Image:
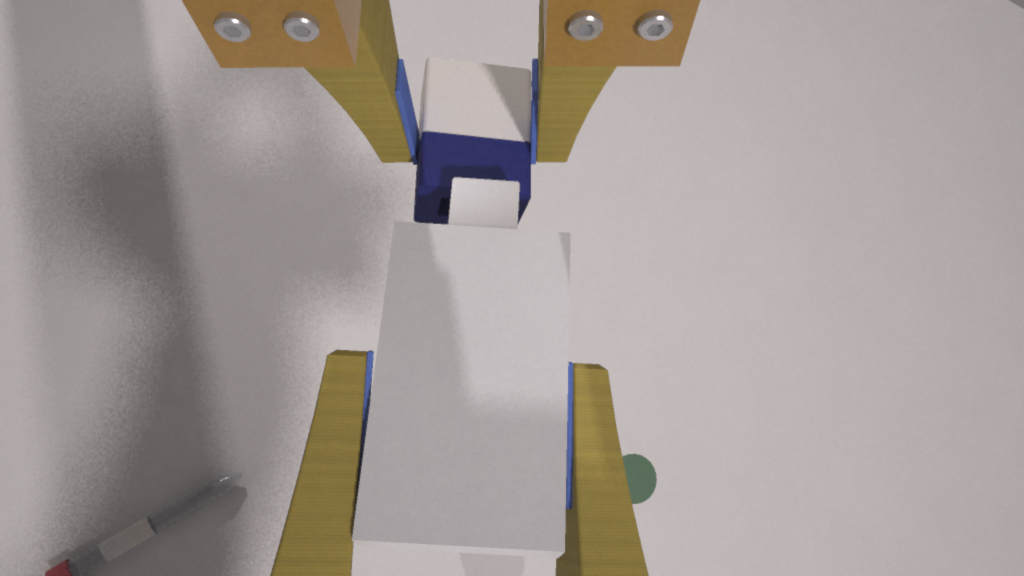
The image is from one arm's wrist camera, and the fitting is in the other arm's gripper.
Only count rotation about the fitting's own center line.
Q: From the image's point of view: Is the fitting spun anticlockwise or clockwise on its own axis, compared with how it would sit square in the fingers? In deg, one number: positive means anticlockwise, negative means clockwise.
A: 8
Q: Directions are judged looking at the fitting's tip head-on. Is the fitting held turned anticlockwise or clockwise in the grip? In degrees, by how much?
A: clockwise, 8°
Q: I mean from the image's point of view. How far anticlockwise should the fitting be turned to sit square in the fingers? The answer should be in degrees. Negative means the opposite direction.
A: -8
